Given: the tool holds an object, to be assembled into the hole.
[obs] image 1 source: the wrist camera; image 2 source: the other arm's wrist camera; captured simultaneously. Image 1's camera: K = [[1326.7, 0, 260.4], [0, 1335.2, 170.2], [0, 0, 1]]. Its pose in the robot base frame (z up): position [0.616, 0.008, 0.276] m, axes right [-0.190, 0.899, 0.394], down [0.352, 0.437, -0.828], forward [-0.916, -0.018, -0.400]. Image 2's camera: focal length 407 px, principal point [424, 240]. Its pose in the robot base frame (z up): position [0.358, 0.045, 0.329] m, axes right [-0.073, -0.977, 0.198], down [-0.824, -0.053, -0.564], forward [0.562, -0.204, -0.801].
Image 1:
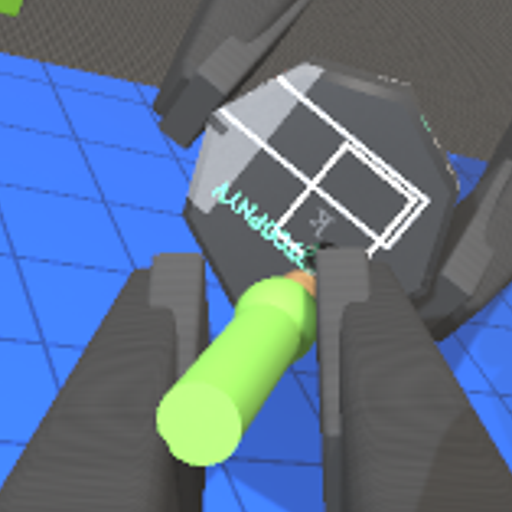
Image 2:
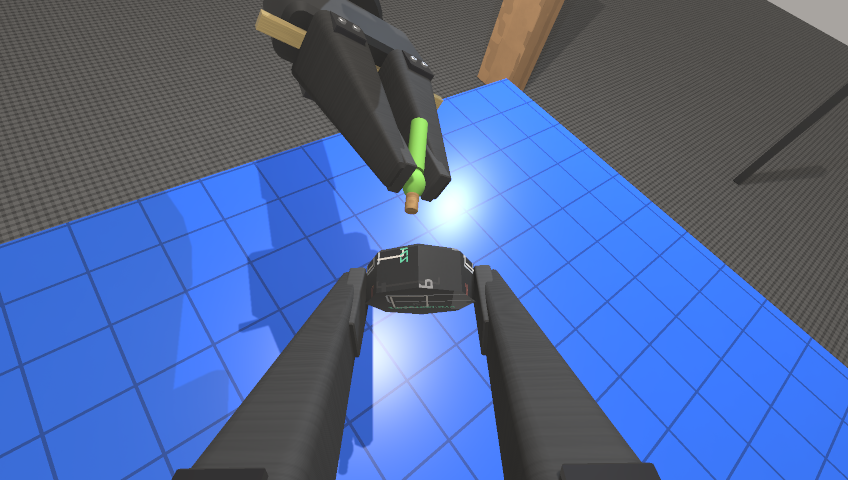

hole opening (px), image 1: [324, 263]
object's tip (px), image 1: [299, 292]
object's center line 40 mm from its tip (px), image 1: [220, 394]
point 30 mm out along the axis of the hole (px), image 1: [307, 319]
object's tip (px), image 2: [411, 211]
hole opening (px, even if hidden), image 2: [405, 267]
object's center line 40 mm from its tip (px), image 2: [418, 137]
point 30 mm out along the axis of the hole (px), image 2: [405, 200]
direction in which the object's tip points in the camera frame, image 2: [-0.07, 0.89, -0.45]
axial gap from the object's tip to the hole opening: 25 mm
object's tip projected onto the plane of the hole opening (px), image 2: [411, 266]
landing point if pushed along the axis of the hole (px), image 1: [314, 249]
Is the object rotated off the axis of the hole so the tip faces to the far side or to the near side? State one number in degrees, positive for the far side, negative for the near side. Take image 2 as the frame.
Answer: -3.8
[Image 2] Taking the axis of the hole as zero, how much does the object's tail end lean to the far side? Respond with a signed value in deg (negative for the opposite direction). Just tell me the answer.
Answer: +3.8
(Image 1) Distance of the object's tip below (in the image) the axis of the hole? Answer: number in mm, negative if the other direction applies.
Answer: -2
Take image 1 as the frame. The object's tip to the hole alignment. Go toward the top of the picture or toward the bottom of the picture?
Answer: down
